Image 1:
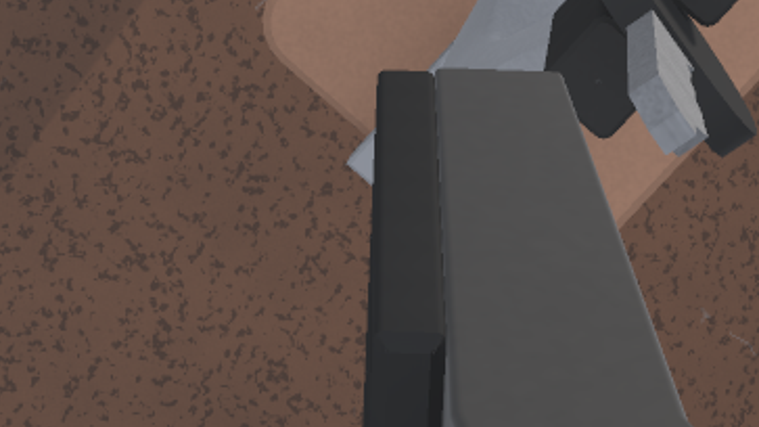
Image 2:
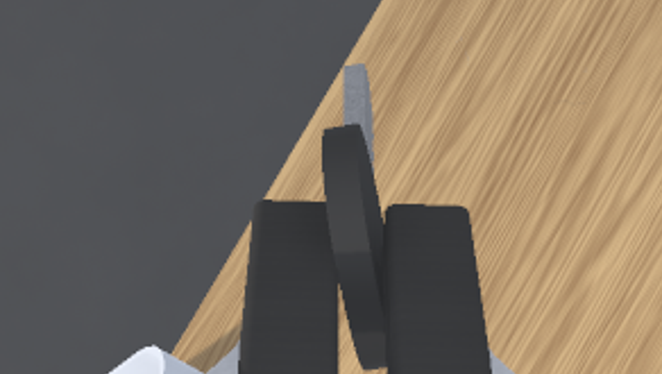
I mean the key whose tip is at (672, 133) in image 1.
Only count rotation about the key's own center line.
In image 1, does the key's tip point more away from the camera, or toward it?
toward
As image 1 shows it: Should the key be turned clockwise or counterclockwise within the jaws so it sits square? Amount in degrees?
13.0° counterclockwise
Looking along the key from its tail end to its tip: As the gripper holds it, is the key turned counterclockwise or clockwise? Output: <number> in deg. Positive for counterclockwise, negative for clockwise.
13.0
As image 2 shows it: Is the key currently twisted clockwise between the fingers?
no
